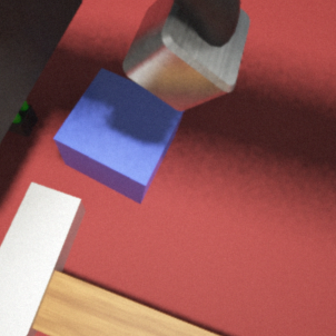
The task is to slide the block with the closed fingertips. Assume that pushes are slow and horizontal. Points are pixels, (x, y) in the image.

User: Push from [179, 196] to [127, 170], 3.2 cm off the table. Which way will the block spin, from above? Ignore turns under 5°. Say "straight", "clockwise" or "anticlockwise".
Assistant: clockwise

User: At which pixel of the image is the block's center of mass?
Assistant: [121, 137]
